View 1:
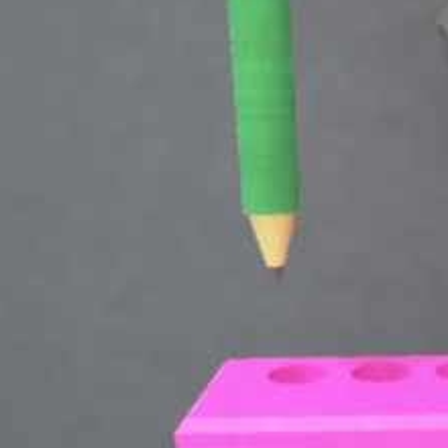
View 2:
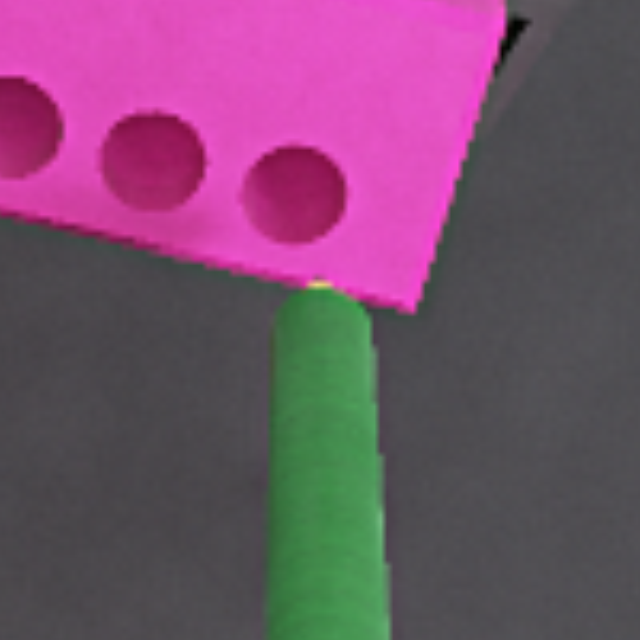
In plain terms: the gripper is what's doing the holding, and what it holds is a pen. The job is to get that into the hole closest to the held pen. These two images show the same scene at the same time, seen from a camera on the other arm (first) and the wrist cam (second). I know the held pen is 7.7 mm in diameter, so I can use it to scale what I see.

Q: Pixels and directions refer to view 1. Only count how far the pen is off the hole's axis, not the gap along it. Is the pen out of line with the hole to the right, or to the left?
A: left

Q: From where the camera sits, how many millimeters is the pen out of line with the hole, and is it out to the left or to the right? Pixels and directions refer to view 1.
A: 2.0 mm, to the left

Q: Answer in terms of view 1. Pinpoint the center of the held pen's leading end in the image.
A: (276, 282)

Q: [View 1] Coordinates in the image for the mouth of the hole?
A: (297, 373)

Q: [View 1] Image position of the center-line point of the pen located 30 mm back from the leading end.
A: (262, 50)

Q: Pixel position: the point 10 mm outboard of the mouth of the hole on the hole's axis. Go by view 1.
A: (292, 305)

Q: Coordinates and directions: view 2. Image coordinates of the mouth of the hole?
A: (294, 195)

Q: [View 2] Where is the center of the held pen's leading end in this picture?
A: (319, 281)

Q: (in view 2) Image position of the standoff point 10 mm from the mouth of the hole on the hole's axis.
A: (296, 244)

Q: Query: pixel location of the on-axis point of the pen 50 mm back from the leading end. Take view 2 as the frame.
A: (326, 618)

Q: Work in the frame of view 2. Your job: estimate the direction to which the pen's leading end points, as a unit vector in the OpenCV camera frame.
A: [0.03, -0.55, 0.84]

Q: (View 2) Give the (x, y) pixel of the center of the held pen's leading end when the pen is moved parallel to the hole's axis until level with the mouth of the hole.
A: (316, 215)

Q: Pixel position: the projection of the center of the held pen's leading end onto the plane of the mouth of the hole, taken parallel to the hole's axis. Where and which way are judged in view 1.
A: (283, 371)
